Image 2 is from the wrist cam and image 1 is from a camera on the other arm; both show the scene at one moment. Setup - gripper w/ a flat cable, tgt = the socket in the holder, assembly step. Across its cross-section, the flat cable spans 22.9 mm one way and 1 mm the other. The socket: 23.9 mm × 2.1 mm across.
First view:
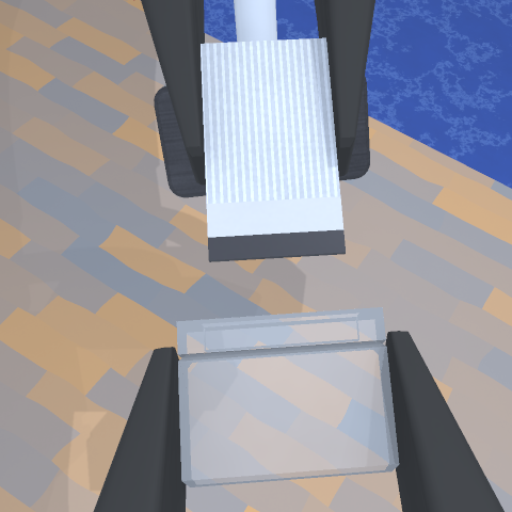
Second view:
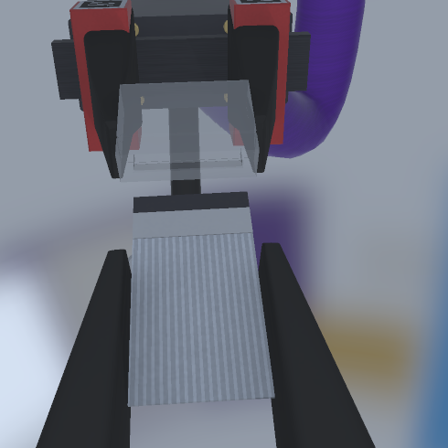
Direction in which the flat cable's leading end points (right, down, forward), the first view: [0.07, 0.97, -0.22]
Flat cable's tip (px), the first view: x=277, y=257
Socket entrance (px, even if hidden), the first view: x=280, y=320
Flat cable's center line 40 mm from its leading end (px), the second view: x=201, y=395
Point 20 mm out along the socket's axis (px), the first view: x=272, y=201
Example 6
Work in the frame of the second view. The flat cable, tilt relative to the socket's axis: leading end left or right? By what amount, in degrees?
0 degrees
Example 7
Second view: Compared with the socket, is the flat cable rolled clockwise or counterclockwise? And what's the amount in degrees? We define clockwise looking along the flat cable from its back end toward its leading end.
Counterclockwise, 1 degree
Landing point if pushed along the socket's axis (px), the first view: x=282, y=325
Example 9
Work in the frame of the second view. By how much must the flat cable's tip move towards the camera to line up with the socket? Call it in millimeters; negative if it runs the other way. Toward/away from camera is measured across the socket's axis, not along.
-4.2
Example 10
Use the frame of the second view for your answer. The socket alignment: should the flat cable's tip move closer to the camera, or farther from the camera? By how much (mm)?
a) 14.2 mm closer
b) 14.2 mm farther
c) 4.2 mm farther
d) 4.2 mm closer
c
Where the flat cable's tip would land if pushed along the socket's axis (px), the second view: x=188, y=153
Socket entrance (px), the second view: x=188, y=166
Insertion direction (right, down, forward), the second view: [-0.05, -0.79, 0.60]
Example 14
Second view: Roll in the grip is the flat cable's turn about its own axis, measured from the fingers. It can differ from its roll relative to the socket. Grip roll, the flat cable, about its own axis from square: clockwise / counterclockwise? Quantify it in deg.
0 degrees
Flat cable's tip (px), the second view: x=190, y=195
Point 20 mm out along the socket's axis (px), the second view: x=191, y=241
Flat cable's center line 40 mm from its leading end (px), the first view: x=263, y=46
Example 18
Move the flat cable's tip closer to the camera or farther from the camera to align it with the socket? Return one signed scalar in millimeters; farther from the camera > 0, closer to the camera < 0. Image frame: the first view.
-4.2
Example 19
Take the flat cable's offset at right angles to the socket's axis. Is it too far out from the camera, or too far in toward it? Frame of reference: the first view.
Too far out from the camera, 4.2 mm.
